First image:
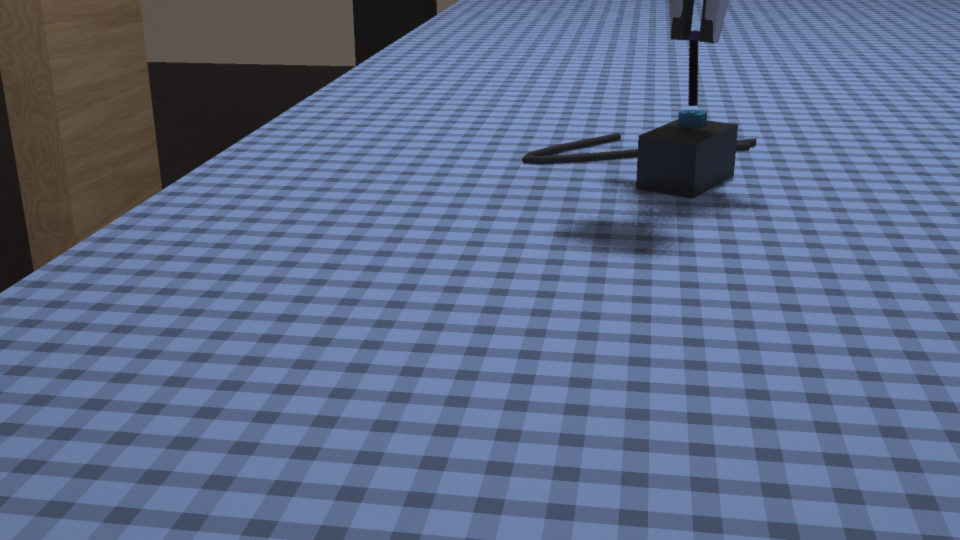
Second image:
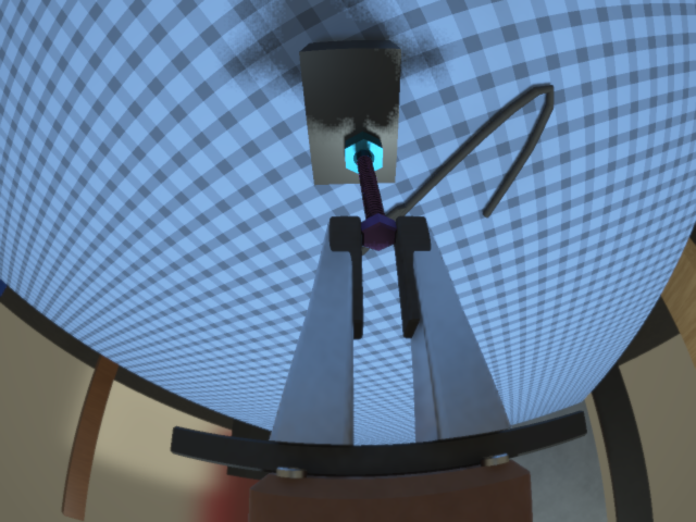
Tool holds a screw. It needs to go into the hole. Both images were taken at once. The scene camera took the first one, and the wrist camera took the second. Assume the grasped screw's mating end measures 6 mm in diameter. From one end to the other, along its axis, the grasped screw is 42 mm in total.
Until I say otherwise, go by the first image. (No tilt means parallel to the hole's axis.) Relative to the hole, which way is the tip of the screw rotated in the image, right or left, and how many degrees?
Right, 3 degrees
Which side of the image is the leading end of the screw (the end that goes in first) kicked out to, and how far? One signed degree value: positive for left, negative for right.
-3°
